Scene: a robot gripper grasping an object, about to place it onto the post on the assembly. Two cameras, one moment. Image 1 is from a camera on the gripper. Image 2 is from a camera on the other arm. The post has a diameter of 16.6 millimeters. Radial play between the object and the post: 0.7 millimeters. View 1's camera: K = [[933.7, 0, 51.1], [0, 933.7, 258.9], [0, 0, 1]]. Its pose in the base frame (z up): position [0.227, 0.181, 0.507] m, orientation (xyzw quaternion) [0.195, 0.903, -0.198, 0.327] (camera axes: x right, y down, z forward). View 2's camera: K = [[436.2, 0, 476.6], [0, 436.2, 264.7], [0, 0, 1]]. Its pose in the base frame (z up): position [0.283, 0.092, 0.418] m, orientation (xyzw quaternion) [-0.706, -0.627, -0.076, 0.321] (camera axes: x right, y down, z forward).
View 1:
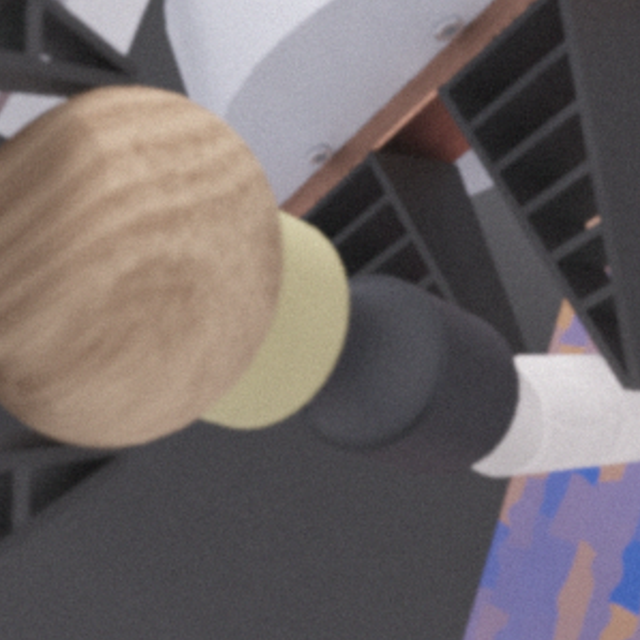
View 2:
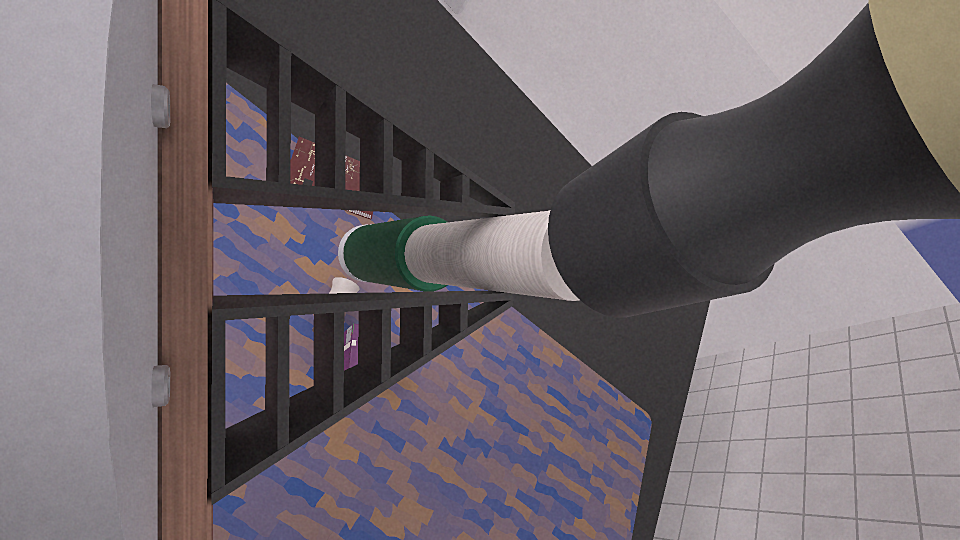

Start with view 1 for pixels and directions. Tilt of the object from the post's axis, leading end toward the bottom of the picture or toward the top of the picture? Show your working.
Leading end at [437, 391]
50 mm back along its center line: [189, 295]
If it were straight, that would be at [125, 407]
The difference has a component of 102.2 px toward the top of the picture
At about 9.21 px/mm, that's 102.2 / 9.21 = 11.1 mm
Its tail end leans asin(11.1 / 50) = 13° that way, so its leading end points toward the bottom of the picture
Answer: down

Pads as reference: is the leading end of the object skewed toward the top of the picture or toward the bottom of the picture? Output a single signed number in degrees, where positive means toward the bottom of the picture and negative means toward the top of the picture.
15

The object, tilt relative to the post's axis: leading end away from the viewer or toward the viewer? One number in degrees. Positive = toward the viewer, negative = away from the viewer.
-12

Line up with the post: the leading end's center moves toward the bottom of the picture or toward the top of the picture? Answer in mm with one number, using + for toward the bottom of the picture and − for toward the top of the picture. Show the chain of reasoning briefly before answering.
Leading end at [437, 391], post at [490, 416]
Gap along the axis ≈ 10.3 mm
Pushed straight on, it lands at [487, 388]
Its miss has a component of 28.2 px toward the top of the picture
Scale that way ≈ 7.21 px/mm
Offset = 28.2 / 7.21 = 3.9 mm
Answer: 3.9

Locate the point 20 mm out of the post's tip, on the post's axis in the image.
[388, 423]

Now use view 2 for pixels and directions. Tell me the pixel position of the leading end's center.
[609, 244]

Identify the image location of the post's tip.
[576, 254]

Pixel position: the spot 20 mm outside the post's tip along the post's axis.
[681, 255]

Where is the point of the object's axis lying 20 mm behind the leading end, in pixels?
[728, 192]

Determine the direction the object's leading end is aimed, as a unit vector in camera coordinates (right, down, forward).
[-0.41, 0.25, 0.87]

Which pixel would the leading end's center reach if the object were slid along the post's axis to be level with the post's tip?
[561, 245]
